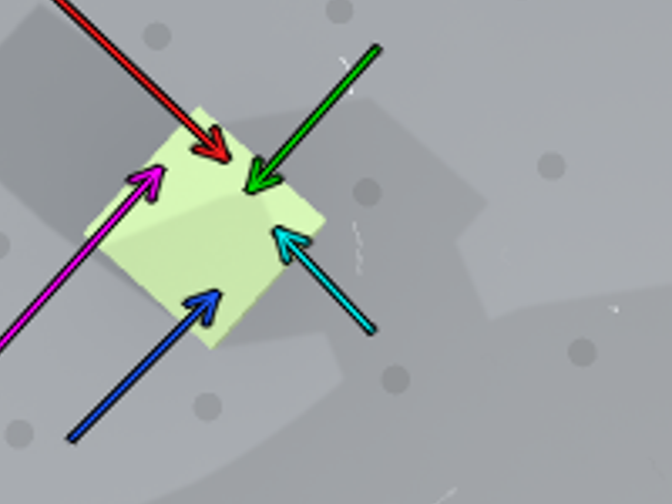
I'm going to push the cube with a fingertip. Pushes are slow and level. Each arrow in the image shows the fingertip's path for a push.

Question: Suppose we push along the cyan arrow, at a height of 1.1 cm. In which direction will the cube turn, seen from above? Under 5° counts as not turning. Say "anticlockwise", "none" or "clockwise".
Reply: anticlockwise
